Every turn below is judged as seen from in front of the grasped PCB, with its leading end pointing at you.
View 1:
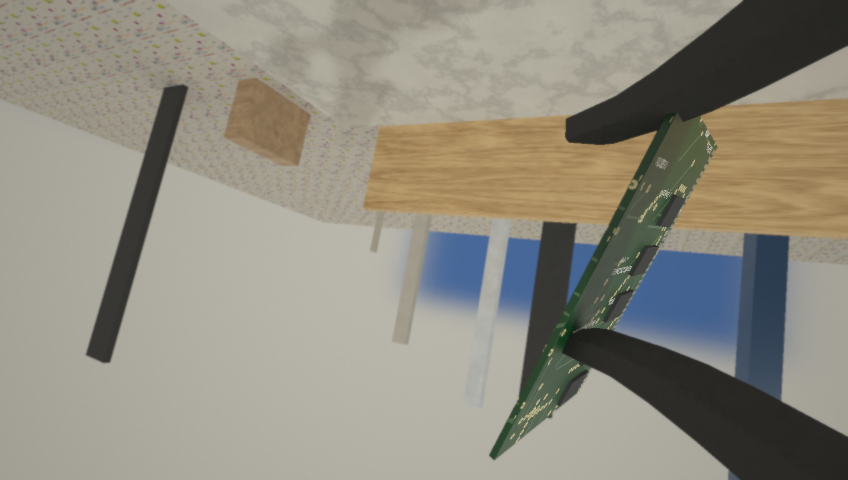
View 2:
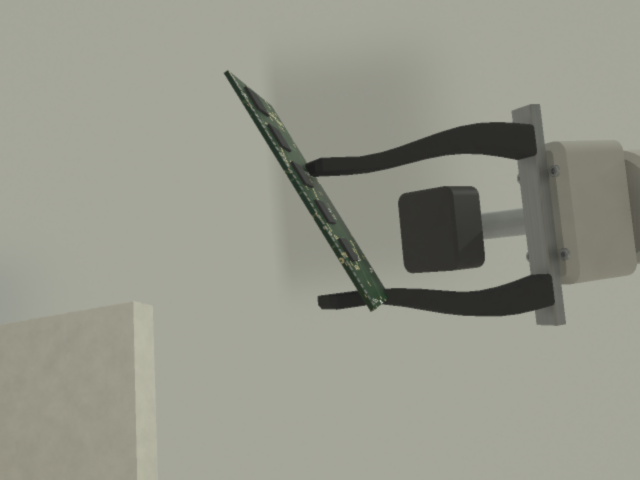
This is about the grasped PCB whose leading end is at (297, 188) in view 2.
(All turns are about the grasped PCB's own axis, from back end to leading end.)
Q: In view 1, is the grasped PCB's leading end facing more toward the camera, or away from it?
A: Away

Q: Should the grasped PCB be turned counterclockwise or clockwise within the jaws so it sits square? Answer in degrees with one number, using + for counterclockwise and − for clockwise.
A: -26
